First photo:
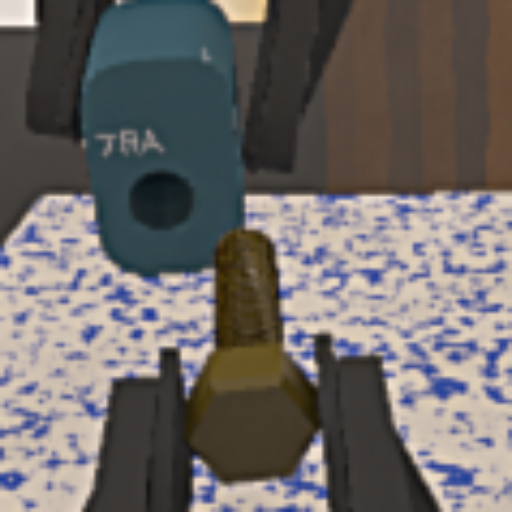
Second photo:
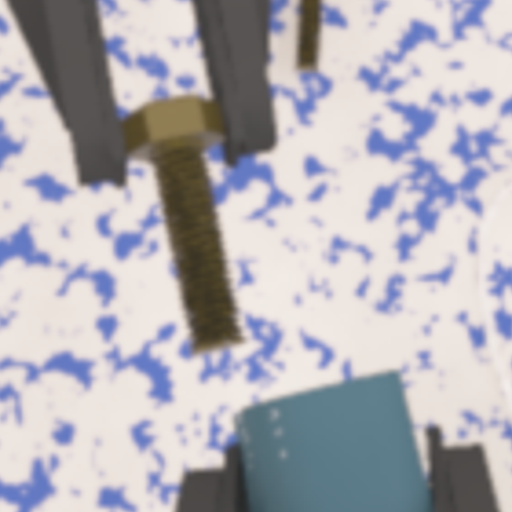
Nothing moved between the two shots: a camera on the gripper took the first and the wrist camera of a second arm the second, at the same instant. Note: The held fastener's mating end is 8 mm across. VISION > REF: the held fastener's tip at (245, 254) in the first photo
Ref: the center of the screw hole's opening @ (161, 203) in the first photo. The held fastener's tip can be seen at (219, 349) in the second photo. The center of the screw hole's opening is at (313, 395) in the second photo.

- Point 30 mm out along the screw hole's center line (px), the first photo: (148, 351)
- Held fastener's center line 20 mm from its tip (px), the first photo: (249, 354)
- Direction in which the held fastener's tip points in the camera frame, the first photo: [-0.07, -0.30, 0.95]
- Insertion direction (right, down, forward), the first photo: [-0.06, -0.32, 0.95]
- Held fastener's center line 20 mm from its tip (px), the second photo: (187, 201)
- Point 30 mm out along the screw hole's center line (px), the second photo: (264, 170)
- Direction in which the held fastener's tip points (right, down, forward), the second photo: [0.24, 0.93, -0.26]
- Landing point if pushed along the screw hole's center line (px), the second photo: (232, 415)
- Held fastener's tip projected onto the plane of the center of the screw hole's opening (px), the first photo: (244, 217)

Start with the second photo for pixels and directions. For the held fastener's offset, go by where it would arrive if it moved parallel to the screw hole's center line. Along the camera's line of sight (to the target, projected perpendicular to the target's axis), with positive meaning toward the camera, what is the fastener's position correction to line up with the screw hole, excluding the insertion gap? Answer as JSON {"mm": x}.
{"mm": 2}

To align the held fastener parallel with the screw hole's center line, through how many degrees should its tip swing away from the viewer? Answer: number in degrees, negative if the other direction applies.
-1

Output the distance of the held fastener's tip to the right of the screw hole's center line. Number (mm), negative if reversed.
-11

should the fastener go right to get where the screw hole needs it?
yes

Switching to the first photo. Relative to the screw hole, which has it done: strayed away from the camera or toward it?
away

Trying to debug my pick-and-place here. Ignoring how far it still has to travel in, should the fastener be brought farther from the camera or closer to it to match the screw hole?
Closer
